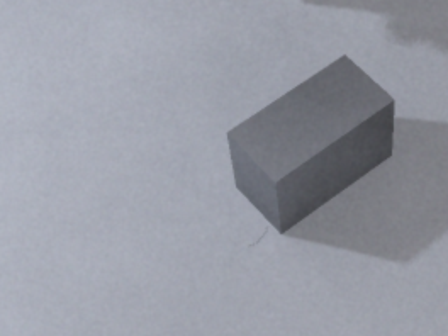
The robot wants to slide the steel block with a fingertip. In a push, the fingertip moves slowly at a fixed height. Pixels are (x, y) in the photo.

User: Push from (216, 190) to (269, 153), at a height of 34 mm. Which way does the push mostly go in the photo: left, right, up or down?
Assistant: right

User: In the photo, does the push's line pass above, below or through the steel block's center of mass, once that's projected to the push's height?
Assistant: Through it

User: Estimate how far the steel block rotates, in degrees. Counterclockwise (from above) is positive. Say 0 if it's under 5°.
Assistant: 0
